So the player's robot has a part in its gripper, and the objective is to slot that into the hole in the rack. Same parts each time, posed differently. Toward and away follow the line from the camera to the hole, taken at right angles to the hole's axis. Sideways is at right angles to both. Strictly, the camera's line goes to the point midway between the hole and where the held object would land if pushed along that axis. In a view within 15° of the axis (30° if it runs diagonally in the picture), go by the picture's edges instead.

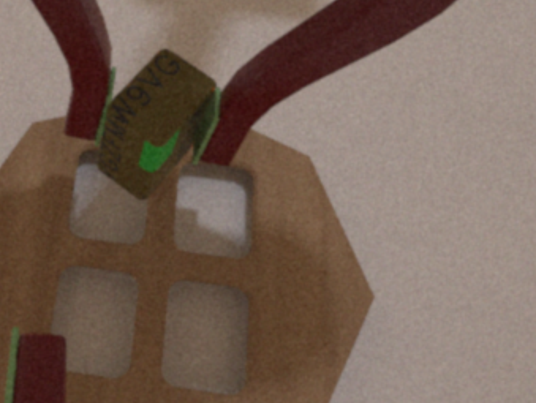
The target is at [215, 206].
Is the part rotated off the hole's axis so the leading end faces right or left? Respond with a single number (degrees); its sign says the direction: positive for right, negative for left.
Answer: -3.3
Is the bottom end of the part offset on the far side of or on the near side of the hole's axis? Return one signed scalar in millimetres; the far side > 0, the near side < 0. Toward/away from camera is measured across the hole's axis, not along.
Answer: +2.7
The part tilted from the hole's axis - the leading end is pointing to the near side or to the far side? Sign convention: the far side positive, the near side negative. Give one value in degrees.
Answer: +0.5
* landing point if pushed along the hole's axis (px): [141, 177]
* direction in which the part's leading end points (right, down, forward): [-0.05, 0.45, 0.89]
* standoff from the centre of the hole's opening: 12.1 mm

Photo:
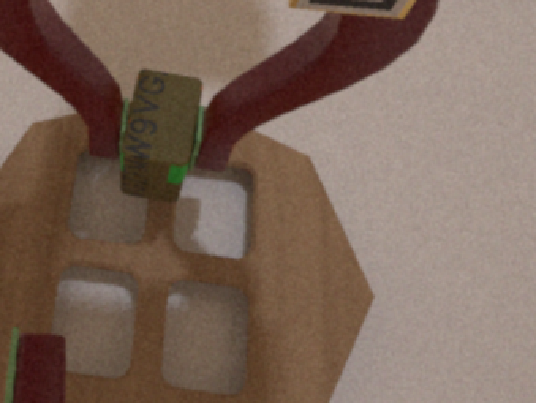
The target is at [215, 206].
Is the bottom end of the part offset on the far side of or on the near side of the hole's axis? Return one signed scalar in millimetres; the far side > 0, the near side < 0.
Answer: +6.6
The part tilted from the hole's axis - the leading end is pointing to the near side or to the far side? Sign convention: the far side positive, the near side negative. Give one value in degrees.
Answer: +8.6
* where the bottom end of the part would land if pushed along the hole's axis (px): [154, 167]
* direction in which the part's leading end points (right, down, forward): [0.05, 0.34, 0.94]
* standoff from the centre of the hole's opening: 4.1 mm

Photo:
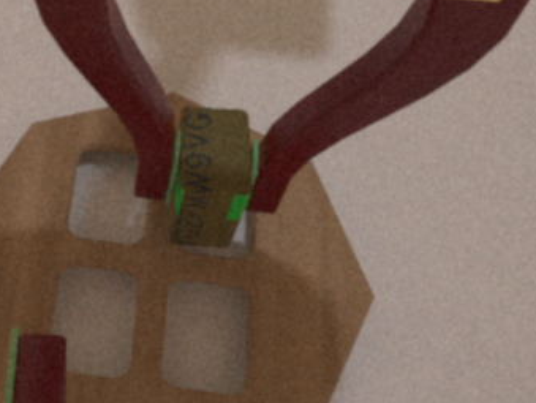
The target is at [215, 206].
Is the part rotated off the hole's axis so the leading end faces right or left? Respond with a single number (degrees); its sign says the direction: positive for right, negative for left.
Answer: +1.0
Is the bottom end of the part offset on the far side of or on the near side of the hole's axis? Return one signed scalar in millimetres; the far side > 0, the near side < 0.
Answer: -4.4
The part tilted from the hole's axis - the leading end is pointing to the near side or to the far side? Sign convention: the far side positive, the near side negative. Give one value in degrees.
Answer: -1.8
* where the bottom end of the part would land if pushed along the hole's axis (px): [196, 215]
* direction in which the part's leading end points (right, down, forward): [0.01, 0.50, 0.87]
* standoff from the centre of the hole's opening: 5.1 mm

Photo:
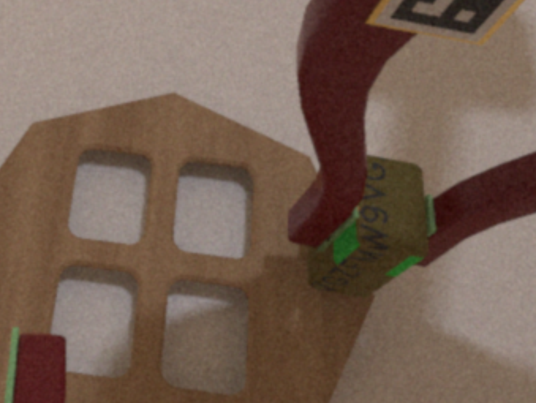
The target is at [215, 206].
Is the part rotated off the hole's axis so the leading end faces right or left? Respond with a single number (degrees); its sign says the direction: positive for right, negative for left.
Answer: -6.2
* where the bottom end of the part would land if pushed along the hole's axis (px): [331, 258]
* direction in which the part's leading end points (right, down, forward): [-0.11, 0.45, 0.89]
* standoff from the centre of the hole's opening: 4.9 mm

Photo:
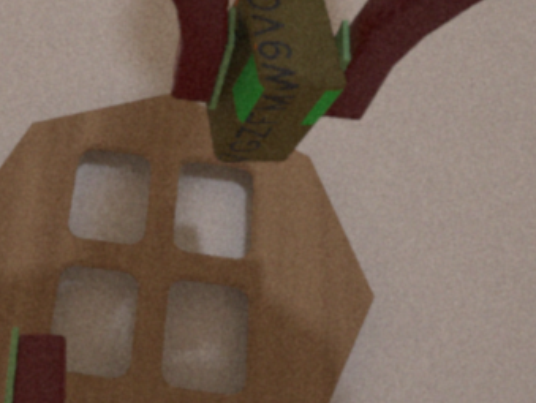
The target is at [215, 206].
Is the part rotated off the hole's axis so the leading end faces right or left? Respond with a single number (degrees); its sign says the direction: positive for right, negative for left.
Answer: -7.2
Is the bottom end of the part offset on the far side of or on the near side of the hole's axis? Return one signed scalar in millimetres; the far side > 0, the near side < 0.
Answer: -2.4
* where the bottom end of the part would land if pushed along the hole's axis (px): [208, 212]
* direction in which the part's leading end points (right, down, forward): [-0.11, 0.43, 0.89]
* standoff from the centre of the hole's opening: 46.1 mm

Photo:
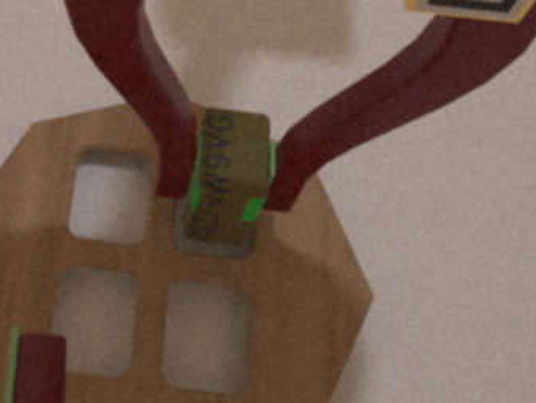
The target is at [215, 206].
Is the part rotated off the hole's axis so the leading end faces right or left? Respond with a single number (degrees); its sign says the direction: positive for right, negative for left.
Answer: 0.0
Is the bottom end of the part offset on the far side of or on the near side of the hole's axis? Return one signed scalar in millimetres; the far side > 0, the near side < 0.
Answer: 0.0
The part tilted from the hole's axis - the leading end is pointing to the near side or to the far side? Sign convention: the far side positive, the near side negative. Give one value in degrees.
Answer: 0.0
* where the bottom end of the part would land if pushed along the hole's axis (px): [215, 206]
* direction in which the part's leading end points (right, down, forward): [0.01, 0.47, 0.88]
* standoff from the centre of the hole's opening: 1.1 mm

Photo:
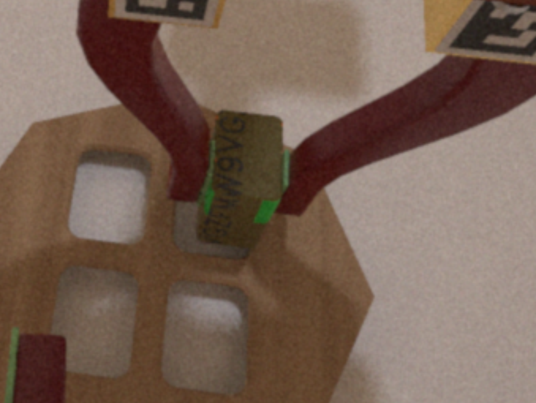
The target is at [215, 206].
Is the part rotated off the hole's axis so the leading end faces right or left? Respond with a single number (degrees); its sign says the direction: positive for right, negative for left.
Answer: +0.5
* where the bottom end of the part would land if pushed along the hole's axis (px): [227, 207]
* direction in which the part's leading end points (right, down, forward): [0.02, 0.47, 0.88]
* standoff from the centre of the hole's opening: 0.8 mm

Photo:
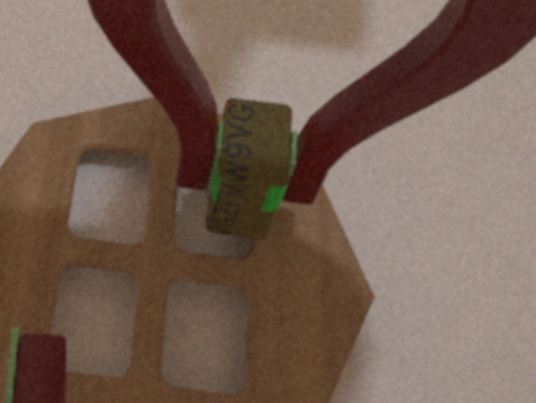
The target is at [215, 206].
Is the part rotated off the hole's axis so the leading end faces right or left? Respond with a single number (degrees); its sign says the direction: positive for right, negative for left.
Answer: +2.8
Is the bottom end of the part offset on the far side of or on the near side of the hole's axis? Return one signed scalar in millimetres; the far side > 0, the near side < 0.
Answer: +3.4
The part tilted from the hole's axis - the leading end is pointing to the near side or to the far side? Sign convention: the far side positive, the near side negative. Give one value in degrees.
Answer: -0.9
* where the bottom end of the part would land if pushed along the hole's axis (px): [236, 202]
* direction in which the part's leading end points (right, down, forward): [0.04, 0.50, 0.87]
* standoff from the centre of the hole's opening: 2.4 mm
